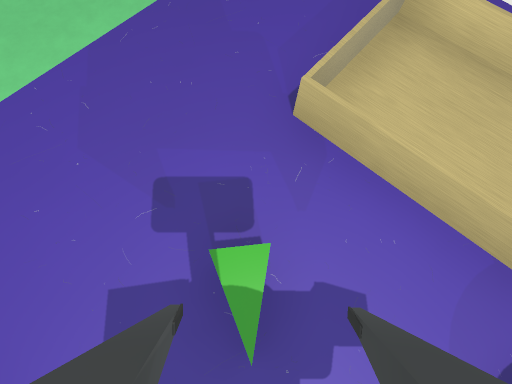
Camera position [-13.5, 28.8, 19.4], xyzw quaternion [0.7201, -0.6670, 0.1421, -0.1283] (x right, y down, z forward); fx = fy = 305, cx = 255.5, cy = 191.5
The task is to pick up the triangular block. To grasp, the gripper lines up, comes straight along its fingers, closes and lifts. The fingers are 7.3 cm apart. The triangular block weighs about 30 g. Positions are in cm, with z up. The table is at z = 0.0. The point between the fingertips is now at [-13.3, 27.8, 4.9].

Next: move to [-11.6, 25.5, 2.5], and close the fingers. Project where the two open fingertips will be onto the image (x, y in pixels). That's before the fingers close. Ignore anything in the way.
[240, 279] and [375, 282]

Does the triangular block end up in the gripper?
No.

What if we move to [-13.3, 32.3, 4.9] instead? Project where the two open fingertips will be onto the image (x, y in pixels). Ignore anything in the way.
[82, 301] and [248, 304]

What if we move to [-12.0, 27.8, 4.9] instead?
[187, 279] and [346, 282]

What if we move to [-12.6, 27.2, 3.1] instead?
[204, 296] and [349, 298]

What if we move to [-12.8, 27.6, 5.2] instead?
[188, 297] and [353, 300]

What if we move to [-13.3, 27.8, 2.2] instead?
[192, 310] and [331, 312]

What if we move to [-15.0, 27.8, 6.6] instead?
[167, 357] and [363, 360]
